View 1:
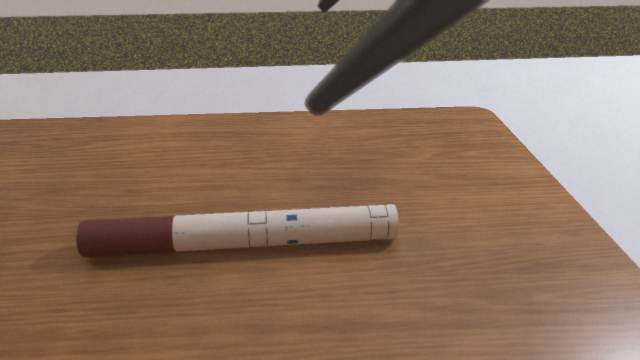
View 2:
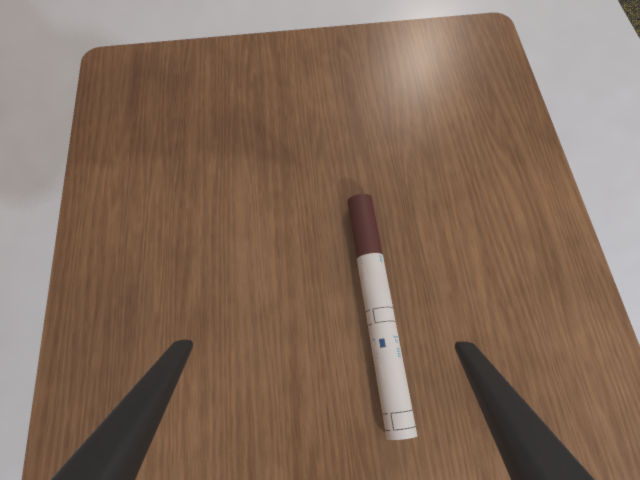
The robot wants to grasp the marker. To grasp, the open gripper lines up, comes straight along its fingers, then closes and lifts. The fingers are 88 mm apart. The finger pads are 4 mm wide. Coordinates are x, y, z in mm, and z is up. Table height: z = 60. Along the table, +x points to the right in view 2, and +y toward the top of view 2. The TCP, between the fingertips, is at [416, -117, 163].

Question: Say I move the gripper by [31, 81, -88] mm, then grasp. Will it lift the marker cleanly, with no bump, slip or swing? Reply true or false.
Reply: false

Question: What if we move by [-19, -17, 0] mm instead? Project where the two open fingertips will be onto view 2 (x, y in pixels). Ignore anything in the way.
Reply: [126, 398] and [400, 400]

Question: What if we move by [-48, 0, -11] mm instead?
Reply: [70, 348] and [311, 349]

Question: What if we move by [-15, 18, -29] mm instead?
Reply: [181, 309] and [391, 310]

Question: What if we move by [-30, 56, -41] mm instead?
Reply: [169, 236] and [352, 237]
